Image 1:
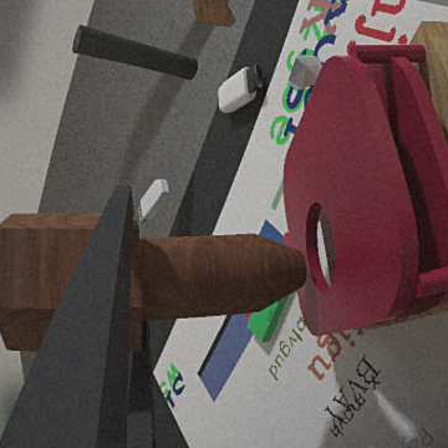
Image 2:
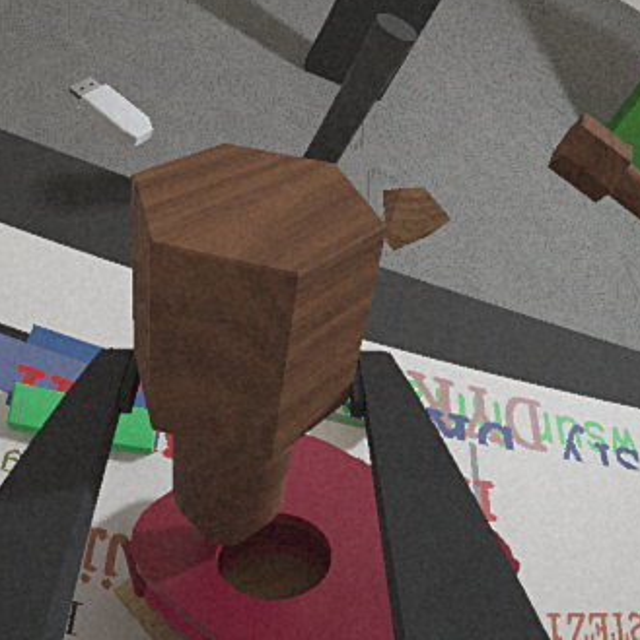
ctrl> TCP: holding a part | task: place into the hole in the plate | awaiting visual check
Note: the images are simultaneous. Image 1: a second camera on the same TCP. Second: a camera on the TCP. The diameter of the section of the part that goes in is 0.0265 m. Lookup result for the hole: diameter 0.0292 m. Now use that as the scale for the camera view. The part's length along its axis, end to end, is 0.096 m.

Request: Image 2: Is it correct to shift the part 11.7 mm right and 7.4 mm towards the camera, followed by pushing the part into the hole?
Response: Not yet. Swing the part's rear end 6 degrees left and 6 degrees away from the camera, pivoting on its tip. Then make that move, and guide it straight in.
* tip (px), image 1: (299, 268)
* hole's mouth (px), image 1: (319, 248)
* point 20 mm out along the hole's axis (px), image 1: (257, 255)
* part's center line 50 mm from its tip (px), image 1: (151, 279)
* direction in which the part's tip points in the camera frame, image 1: [0.99, -0.01, 0.12]
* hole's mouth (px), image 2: (273, 554)
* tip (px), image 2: (225, 525)
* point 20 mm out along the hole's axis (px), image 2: (272, 504)
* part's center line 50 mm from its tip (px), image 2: (236, 392)
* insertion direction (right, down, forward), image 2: [-0.01, 0.94, 0.35]
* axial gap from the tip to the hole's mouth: 3.9 mm
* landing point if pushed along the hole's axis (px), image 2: (226, 534)
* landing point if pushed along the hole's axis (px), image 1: (309, 267)
